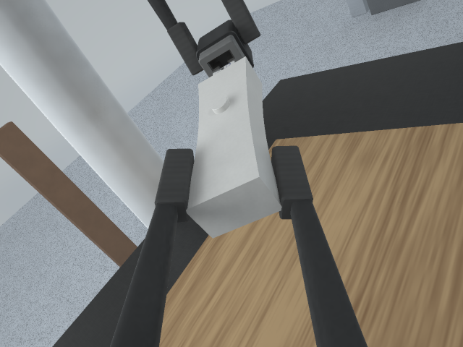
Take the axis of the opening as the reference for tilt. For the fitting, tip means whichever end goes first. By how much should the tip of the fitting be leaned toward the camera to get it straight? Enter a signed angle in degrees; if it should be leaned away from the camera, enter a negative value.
-3°
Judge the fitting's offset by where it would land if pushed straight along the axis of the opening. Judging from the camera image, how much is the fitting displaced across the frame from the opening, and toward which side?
1.8 mm toward the right
